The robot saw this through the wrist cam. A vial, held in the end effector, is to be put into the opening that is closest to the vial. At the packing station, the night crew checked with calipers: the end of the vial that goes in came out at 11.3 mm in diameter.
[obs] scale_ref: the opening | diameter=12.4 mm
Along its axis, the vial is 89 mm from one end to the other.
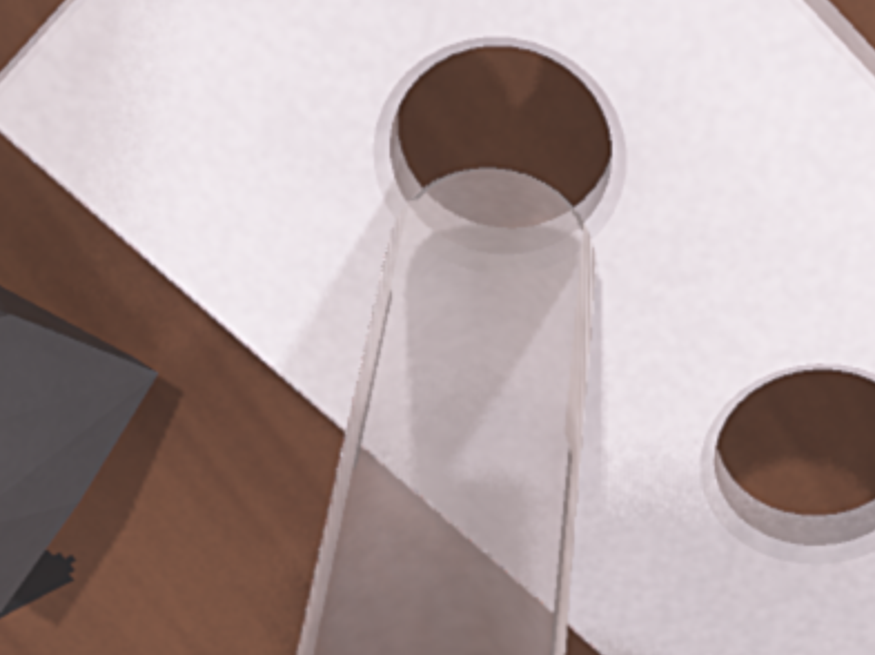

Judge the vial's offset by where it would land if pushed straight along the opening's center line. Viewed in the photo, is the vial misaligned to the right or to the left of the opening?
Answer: Right
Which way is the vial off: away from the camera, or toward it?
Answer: away
